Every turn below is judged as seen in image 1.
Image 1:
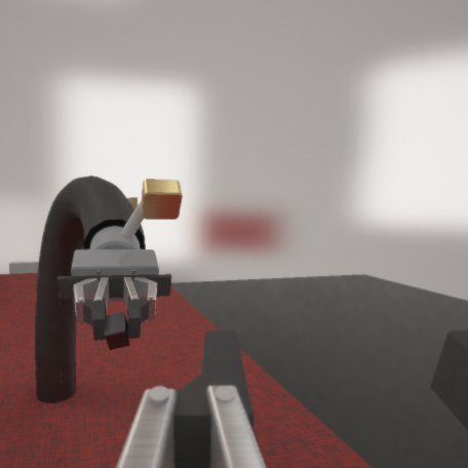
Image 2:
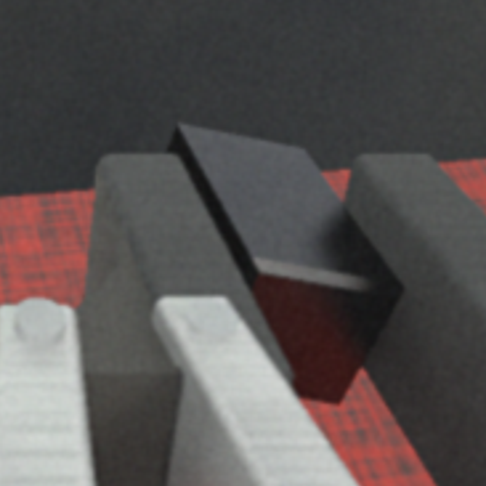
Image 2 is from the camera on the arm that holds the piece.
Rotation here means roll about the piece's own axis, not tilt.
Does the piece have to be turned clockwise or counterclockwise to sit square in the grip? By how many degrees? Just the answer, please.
13 degrees clockwise
